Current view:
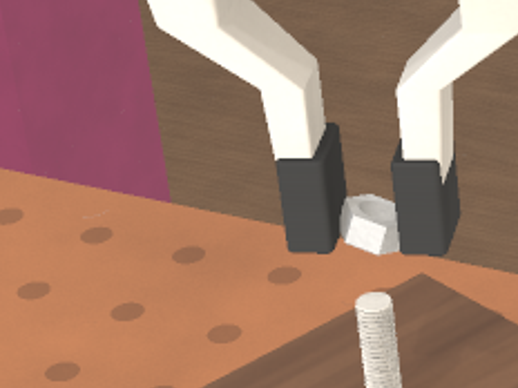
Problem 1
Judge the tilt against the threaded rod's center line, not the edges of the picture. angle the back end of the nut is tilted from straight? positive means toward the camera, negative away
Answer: -4°
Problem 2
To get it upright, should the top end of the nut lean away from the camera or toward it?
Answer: toward
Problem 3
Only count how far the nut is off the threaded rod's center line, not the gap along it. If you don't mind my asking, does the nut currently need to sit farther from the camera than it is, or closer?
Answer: farther
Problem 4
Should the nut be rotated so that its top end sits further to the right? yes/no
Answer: no
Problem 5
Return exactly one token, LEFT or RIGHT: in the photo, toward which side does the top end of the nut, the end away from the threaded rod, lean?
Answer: RIGHT
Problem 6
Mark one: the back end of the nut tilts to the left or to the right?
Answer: right
